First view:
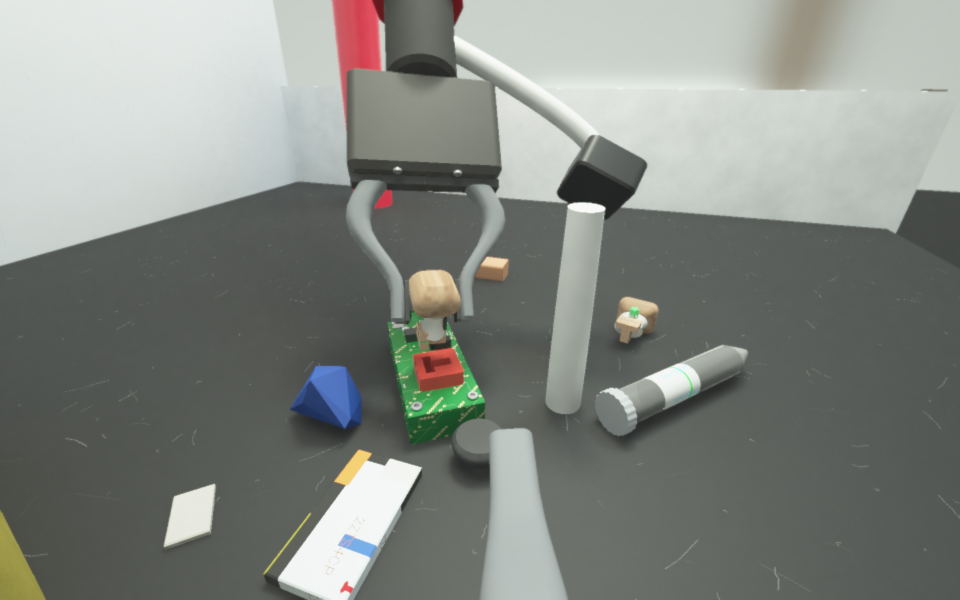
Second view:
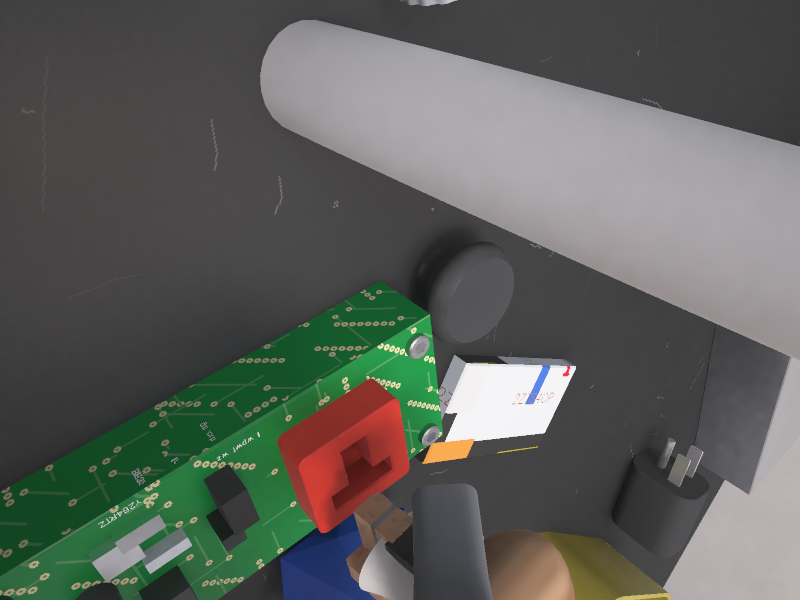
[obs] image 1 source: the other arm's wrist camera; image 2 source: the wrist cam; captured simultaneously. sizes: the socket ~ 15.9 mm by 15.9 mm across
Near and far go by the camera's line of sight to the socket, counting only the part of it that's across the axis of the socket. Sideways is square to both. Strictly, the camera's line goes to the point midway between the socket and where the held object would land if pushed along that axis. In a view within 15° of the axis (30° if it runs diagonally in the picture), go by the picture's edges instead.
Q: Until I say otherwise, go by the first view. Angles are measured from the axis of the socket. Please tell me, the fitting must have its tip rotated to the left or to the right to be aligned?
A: To the right.

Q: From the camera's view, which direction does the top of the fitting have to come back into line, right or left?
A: Left

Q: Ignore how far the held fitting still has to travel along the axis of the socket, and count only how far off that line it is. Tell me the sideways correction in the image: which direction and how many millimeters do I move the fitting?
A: Right, 2.9 mm

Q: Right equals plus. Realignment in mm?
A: 2.9 mm

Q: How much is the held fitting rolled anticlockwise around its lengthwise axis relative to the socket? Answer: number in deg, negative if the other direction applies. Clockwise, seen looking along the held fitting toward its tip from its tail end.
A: -1

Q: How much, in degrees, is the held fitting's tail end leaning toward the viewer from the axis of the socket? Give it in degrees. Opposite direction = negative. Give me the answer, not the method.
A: 6

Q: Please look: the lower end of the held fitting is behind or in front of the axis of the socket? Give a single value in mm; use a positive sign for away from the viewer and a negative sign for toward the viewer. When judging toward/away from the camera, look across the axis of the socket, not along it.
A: 5.6

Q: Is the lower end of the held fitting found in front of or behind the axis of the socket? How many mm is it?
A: 5.6 mm behind
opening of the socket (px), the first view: (437, 362)
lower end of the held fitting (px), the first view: (431, 340)
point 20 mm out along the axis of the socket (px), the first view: (436, 333)
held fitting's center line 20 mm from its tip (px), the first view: (432, 312)
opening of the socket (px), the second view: (360, 468)
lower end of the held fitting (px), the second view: (370, 524)
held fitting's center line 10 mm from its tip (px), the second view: (405, 553)
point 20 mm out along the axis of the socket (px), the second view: (419, 529)
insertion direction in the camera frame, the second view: [-0.62, -0.42, 0.66]
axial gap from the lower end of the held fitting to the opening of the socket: 11.5 mm
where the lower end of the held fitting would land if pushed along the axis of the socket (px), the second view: (338, 489)
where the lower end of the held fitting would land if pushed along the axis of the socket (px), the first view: (432, 357)

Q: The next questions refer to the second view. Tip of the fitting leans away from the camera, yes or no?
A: Yes

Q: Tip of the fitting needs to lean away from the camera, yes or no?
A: No
